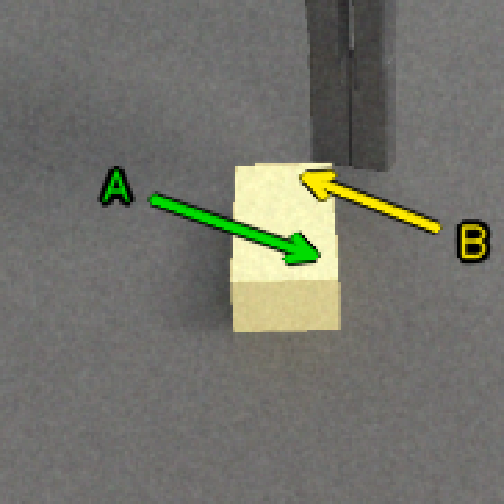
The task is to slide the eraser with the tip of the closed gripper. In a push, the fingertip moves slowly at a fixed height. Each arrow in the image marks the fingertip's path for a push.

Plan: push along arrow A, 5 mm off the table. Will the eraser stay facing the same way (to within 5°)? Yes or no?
No
